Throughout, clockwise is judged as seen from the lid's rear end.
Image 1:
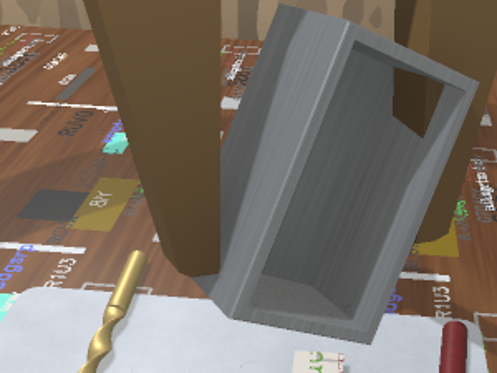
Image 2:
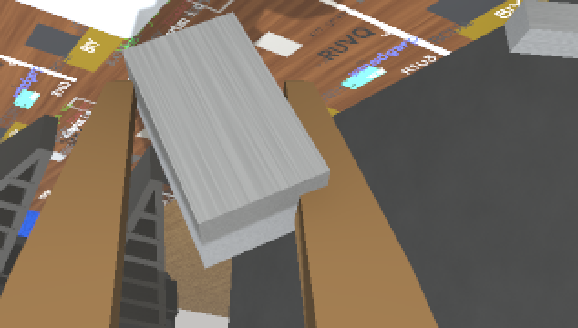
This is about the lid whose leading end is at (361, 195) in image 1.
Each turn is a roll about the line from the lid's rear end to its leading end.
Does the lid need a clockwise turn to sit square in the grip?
Yes

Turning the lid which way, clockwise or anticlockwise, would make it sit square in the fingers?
Clockwise

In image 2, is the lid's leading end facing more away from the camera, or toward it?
Away
